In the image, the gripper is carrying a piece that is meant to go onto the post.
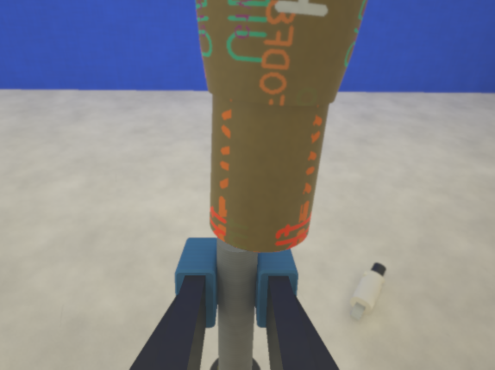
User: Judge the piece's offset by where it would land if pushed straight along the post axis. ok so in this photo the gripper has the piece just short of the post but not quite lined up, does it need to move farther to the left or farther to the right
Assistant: farther to the left
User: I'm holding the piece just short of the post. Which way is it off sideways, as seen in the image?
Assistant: Right.
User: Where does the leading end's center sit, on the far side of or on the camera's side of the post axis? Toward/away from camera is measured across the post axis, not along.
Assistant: Camera's side
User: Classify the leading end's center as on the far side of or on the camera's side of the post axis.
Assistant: Camera's side
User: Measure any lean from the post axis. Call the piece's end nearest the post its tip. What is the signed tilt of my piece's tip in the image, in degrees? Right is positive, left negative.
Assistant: -2°
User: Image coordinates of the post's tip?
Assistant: (237, 238)
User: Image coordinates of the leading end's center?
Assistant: (259, 223)
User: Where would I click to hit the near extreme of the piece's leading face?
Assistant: (260, 253)
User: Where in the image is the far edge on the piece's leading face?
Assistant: (258, 200)
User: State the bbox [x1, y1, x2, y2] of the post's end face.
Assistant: [216, 227, 258, 252]
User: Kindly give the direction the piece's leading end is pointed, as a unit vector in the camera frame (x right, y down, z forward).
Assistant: [-0.07, 0.93, 0.37]
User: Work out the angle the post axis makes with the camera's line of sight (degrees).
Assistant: 54 deg
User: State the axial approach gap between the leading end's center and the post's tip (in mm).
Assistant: 17 mm
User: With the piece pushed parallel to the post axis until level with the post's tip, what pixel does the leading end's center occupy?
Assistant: (254, 307)
